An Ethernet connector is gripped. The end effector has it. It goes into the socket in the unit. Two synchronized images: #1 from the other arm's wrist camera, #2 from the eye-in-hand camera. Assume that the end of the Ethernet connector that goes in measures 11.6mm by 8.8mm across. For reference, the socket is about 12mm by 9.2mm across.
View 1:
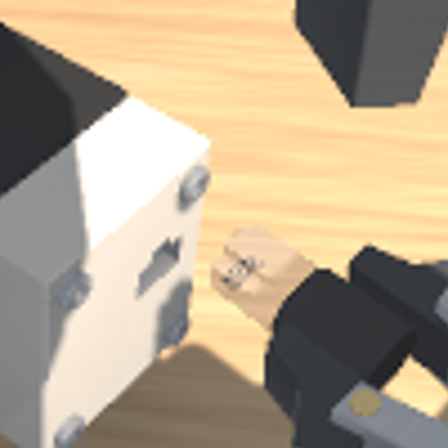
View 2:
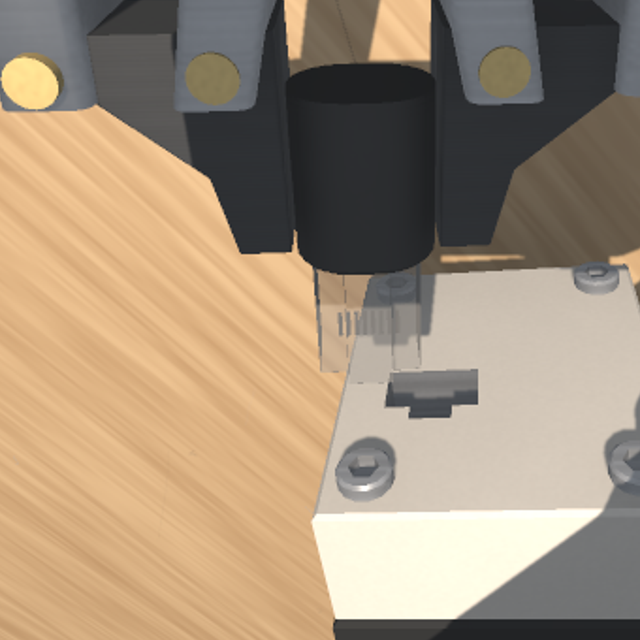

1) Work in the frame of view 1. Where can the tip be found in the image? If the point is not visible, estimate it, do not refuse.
(232, 253)

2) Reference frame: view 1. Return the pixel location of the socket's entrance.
(159, 267)

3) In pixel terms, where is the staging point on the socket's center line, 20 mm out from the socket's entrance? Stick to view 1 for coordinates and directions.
(253, 325)

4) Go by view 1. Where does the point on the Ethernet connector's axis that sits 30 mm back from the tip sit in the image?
(369, 354)

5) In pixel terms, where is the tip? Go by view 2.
(370, 354)

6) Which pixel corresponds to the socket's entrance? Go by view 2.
(432, 388)

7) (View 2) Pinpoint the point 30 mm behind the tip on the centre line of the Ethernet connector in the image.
(361, 119)

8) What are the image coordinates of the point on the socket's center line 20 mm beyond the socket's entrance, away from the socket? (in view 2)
(415, 258)

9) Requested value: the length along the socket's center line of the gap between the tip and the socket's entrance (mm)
10.5 mm

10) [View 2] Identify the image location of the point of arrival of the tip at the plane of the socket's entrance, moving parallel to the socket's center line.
(381, 420)

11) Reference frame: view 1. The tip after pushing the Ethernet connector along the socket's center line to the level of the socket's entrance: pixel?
(183, 224)

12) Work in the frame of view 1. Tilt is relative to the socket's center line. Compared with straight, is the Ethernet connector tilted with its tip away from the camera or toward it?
It's tilted with its tip away from the camera.

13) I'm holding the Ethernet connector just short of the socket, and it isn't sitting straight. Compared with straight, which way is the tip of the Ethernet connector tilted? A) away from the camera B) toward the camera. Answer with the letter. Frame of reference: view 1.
A

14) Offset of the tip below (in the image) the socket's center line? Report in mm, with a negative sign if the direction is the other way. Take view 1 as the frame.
-8.4

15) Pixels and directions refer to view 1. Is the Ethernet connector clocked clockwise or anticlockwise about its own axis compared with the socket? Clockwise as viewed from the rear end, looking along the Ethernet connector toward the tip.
Anticlockwise

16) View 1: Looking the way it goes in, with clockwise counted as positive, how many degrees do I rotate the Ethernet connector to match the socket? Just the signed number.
+8

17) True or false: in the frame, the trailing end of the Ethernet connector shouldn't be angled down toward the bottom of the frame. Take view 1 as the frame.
True

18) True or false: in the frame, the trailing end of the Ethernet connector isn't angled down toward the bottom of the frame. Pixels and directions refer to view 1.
False

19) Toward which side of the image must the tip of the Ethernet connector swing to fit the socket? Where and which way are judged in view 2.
Right
